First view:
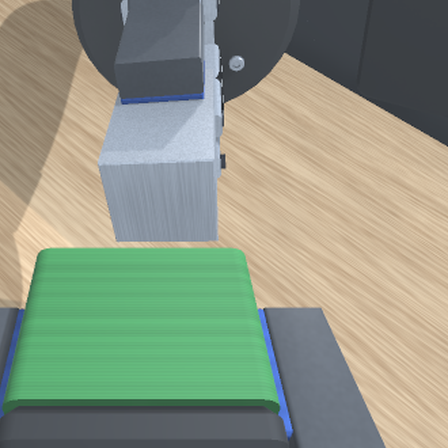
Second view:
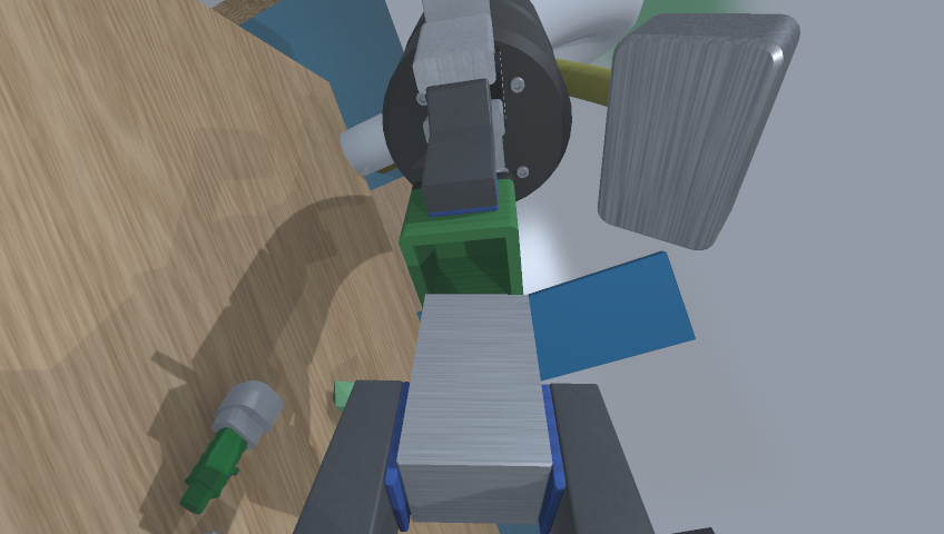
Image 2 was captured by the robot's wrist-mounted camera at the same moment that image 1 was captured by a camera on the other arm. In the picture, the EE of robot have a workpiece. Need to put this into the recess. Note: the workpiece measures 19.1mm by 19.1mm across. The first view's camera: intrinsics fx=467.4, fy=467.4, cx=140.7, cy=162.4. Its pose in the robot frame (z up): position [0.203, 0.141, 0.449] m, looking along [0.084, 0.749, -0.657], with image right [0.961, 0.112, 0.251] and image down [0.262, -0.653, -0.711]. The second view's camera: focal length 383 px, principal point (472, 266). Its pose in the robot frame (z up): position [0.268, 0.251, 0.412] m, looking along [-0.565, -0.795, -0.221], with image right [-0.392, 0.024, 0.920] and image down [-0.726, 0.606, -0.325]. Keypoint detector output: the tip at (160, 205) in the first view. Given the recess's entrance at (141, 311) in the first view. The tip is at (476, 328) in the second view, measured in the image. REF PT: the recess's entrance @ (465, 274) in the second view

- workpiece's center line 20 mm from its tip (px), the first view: (168, 138)
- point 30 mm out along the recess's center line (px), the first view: (141, 180)
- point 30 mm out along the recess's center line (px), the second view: (459, 388)
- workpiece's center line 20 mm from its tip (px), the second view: (475, 421)
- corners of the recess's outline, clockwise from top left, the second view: (412, 246), (505, 237), (512, 299), (432, 305)
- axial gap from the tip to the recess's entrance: 19.1 mm
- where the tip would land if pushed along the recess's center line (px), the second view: (478, 263)
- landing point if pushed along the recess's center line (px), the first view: (165, 297)
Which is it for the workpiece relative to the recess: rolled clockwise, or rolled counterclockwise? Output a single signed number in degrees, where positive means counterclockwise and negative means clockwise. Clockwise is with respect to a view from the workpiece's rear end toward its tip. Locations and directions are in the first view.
-8
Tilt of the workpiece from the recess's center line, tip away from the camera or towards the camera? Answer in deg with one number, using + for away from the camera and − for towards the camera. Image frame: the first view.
+1
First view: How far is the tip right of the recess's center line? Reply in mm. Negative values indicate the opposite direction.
+3.5
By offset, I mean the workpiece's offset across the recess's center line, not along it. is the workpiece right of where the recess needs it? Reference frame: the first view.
yes
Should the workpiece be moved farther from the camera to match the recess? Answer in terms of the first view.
Yes
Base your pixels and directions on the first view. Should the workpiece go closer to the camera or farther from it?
Farther
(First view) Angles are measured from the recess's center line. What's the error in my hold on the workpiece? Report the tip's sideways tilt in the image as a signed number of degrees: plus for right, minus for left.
-6°
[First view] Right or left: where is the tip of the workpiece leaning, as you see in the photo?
left
